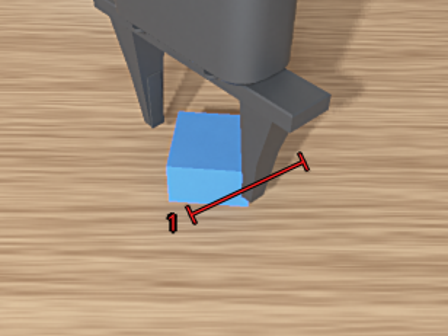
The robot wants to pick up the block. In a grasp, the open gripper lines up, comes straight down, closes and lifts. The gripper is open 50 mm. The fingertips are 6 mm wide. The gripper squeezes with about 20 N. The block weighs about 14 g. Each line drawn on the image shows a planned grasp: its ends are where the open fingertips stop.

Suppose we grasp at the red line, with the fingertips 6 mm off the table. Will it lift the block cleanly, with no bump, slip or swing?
No.
